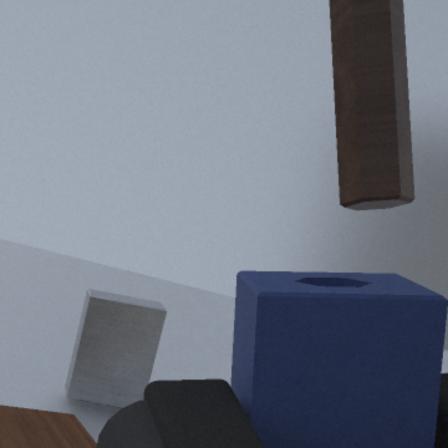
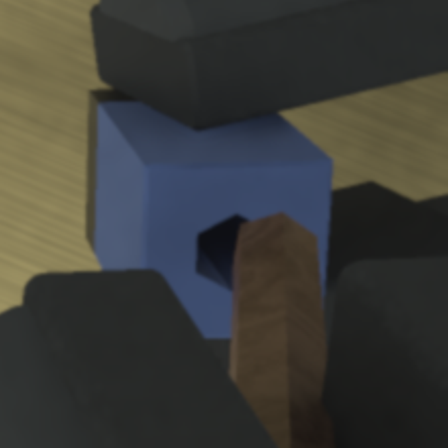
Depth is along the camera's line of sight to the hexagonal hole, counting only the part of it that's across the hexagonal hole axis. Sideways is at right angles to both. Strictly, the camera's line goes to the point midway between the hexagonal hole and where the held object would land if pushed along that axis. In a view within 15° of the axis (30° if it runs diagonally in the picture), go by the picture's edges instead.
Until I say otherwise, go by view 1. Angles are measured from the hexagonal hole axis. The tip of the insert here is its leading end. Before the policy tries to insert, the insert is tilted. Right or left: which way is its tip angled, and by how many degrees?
Right, 7 degrees
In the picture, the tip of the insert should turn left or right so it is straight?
left
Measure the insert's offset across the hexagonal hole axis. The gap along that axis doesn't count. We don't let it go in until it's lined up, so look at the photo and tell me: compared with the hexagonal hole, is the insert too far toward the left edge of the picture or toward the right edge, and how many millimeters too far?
Toward the right edge, 3.7 mm
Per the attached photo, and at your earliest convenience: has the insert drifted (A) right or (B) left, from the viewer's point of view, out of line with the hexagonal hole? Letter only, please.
A
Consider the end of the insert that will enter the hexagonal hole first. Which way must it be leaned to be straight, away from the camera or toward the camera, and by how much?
Away from the camera, 13°
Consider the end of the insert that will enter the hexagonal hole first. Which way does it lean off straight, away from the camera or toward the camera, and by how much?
Toward the camera, 13°
